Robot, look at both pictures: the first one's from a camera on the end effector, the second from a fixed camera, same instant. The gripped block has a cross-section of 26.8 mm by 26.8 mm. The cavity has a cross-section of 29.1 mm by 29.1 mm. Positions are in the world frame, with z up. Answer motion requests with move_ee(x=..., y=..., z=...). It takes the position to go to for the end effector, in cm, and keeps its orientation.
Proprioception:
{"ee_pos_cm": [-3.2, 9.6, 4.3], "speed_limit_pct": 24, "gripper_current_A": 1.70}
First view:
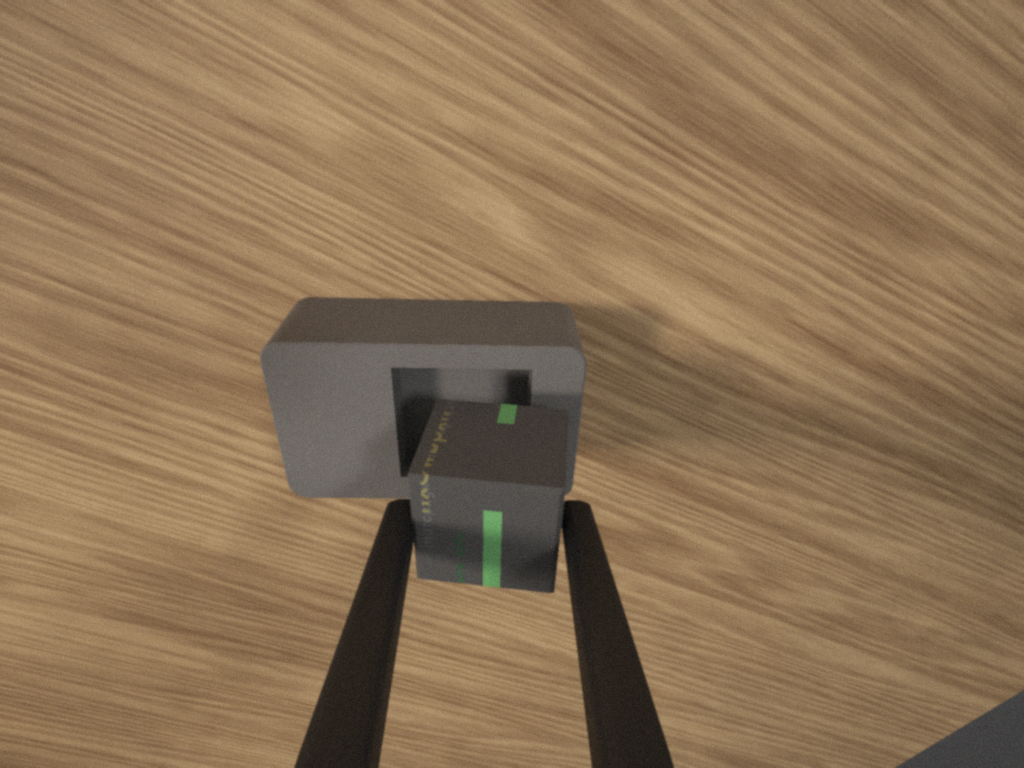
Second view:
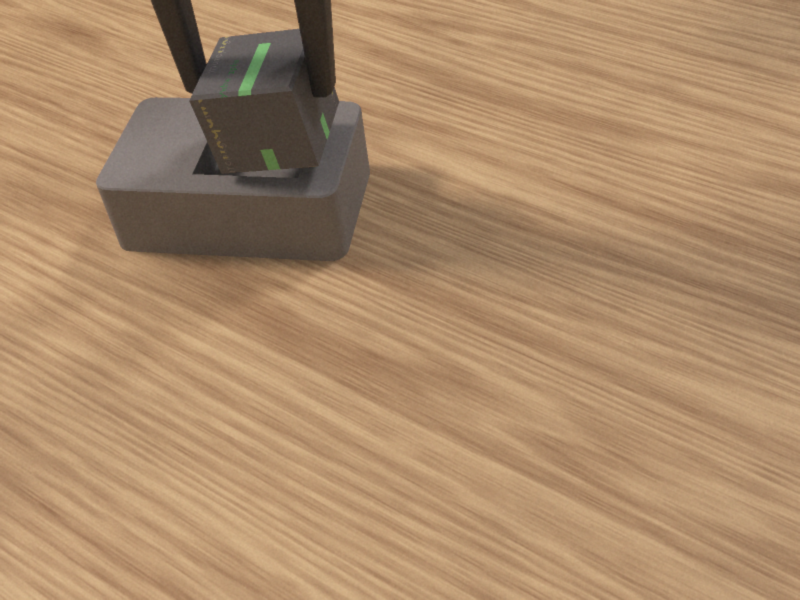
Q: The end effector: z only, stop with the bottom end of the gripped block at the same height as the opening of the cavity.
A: move_ee(x=-3.2, y=9.6, z=3.9)

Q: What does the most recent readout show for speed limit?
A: 24%
